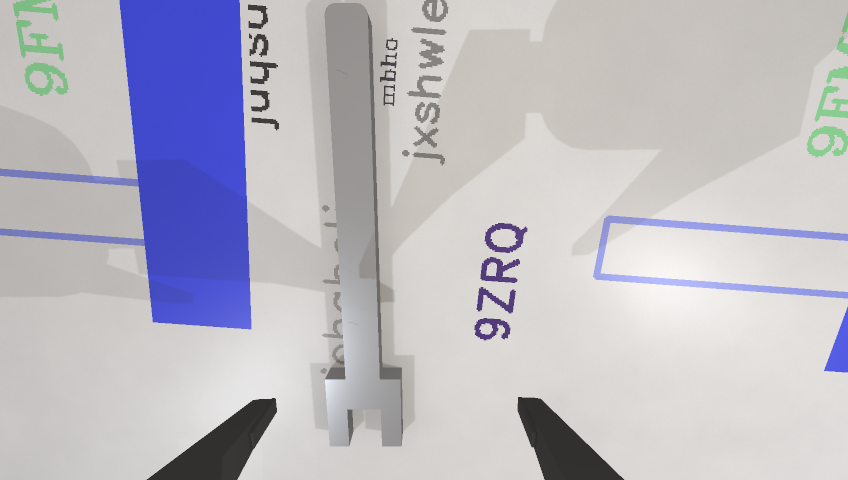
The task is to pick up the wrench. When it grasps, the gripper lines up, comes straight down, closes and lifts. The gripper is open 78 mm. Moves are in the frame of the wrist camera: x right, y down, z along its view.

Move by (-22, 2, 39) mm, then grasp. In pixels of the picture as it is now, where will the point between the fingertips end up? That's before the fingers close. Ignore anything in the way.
(355, 363)

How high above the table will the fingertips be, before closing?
12 mm

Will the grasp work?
No

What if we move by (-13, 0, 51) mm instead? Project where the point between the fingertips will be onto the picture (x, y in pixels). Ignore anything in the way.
(378, 350)

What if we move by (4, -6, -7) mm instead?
(406, 395)

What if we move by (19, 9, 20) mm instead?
(451, 401)
